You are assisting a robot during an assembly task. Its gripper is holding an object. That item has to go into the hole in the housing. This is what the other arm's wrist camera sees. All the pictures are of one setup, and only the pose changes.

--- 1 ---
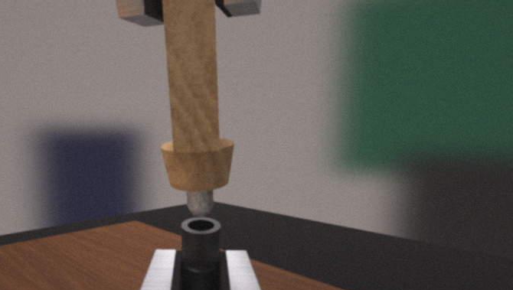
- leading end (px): [200, 214]
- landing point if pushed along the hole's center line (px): [200, 225]
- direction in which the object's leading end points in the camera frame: [0.06, 0.96, 0.29]

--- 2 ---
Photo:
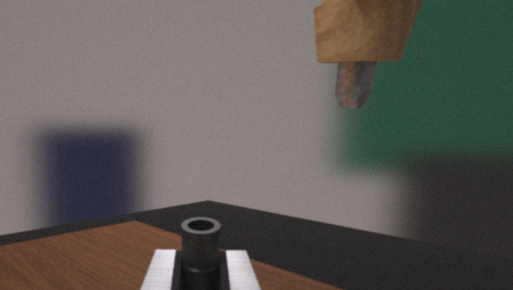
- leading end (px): [350, 107]
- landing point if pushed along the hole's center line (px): [332, 243]
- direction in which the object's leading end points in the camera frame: [0.01, 0.95, 0.31]

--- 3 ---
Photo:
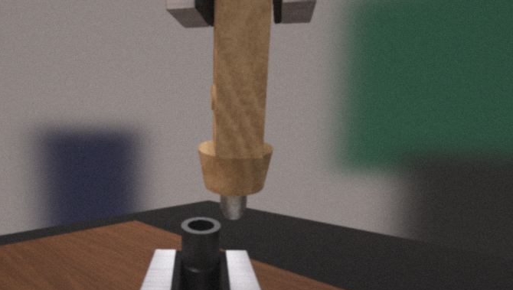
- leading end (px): [232, 216]
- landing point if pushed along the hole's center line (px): [232, 224]
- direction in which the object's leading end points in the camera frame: [0.02, 0.93, 0.36]

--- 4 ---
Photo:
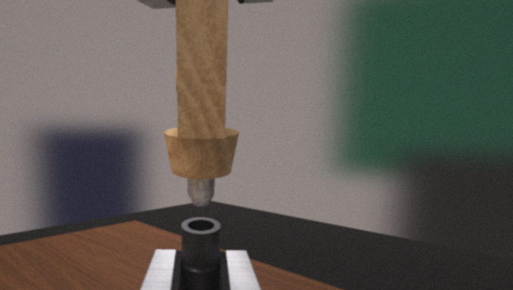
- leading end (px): [201, 203]
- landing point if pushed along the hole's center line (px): [200, 225]
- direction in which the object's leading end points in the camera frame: [0.01, 0.95, 0.30]

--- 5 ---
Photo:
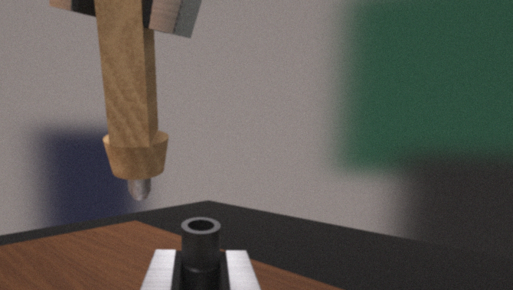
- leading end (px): [140, 197]
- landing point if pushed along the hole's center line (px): [141, 206]
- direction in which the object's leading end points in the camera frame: [0.01, 0.92, 0.40]

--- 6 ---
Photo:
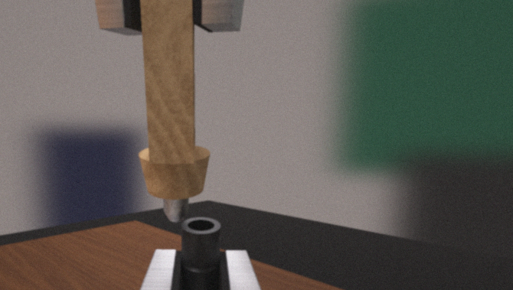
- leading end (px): [176, 218]
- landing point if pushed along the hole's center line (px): [176, 219]
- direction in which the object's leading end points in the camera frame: [0.01, 0.94, 0.35]

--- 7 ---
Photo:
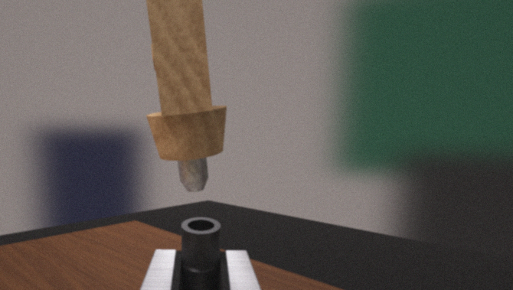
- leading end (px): [195, 189]
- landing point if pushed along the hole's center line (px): [195, 233]
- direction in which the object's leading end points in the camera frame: [0.12, 0.96, 0.27]

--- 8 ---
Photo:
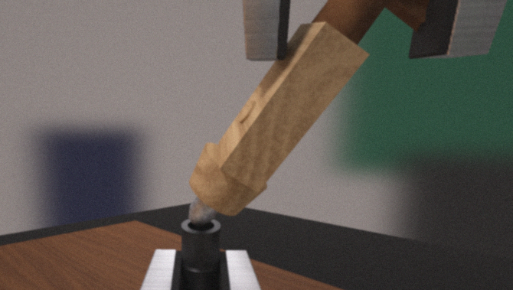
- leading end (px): [195, 220]
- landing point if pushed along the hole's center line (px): [195, 225]
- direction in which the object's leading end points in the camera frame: [-0.53, 0.76, 0.38]
